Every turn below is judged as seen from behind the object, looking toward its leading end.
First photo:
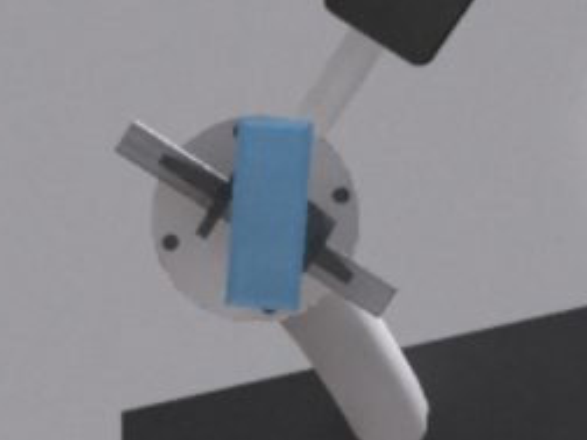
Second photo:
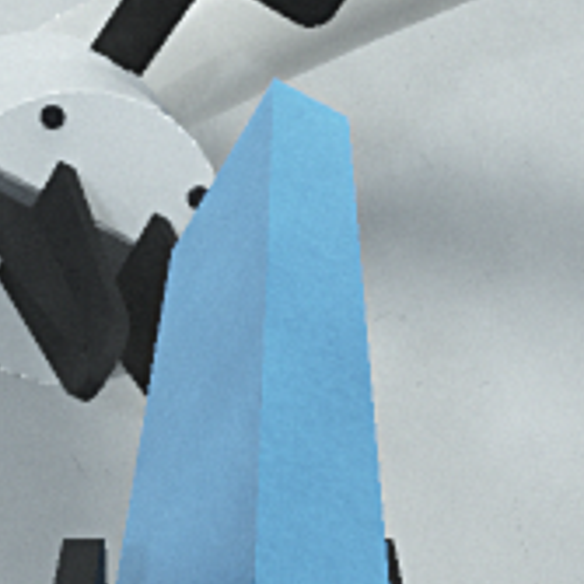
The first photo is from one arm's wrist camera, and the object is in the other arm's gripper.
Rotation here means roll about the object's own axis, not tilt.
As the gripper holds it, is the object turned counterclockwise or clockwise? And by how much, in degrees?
clockwise, 29°

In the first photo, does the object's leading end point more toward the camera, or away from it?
toward

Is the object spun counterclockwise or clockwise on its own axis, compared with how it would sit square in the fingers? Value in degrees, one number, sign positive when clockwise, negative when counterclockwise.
29
